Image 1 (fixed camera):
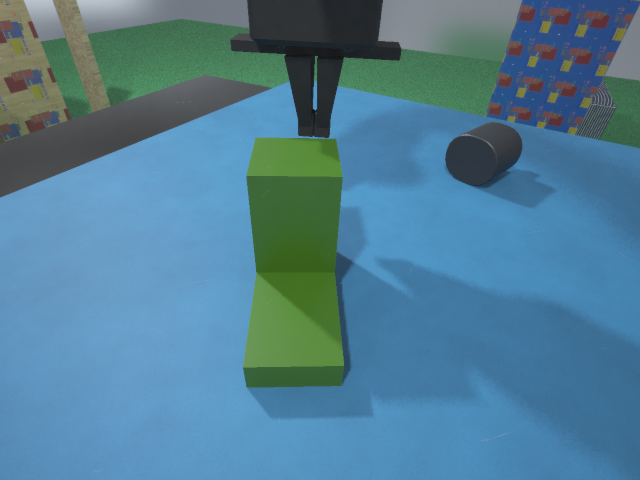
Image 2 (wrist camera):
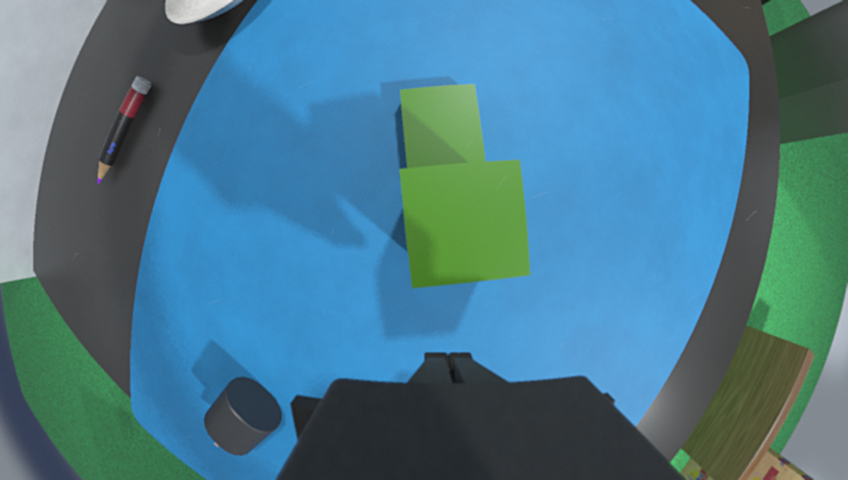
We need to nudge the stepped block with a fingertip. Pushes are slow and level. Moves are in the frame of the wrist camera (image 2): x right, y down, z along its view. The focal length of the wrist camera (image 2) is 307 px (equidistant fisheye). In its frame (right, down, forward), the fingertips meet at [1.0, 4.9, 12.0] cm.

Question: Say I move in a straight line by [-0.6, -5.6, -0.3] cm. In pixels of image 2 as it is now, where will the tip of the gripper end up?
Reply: [434, 222]

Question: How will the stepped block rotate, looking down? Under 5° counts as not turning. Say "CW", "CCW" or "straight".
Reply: CW

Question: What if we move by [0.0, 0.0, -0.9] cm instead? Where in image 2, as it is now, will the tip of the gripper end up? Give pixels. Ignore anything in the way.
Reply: [449, 368]

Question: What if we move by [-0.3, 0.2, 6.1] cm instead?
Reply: [434, 323]

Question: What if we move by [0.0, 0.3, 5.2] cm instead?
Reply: [440, 330]

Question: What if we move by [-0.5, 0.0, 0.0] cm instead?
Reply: [434, 359]

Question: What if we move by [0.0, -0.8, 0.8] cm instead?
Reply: [446, 336]

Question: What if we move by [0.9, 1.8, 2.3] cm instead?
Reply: [461, 374]

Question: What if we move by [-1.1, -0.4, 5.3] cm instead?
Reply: [421, 318]
